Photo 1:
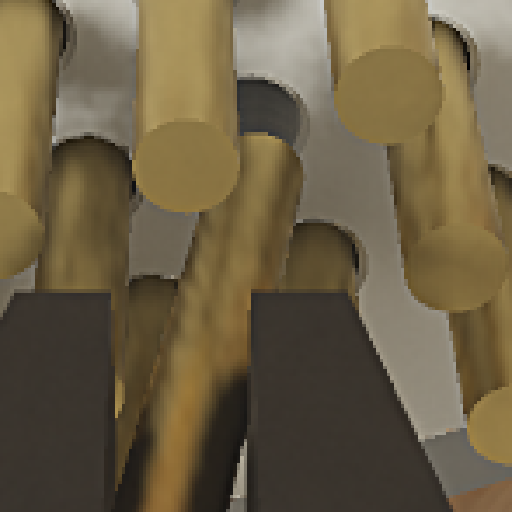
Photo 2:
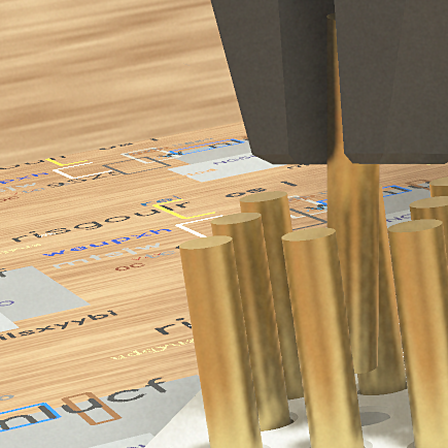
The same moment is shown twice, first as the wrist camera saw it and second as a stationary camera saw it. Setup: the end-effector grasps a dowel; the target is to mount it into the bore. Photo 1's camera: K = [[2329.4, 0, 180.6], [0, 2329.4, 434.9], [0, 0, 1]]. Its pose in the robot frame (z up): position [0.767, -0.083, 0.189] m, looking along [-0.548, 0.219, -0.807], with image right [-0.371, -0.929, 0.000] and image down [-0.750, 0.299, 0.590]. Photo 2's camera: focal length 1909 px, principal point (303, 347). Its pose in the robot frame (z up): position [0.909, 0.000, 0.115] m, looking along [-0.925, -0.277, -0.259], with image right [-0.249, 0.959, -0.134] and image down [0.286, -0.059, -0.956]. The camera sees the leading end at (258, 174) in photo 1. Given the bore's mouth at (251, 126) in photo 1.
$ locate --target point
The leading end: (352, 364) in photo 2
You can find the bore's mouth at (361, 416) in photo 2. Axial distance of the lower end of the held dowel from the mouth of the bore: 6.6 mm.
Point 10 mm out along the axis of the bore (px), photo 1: (254, 199)
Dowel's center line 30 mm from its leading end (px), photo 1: (190, 434)
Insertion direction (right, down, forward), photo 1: [0.00, -0.59, 0.81]
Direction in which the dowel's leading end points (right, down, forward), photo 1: [0.16, -0.59, 0.80]
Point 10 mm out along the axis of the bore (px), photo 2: (351, 338)
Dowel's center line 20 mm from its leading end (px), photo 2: (353, 206)
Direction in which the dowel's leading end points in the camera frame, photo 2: [0.01, 0.94, 0.35]
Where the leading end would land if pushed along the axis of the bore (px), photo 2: (359, 415)
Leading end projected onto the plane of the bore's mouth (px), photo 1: (255, 126)
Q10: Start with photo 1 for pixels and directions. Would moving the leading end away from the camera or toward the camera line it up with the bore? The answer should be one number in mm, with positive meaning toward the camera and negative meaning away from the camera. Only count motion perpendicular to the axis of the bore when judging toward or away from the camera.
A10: 0.0
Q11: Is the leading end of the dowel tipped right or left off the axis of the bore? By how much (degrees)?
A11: Right, 9°
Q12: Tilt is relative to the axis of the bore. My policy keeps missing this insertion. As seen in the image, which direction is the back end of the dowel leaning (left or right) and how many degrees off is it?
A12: Left, 9 degrees
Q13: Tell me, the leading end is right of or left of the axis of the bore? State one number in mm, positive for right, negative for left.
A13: 0.3
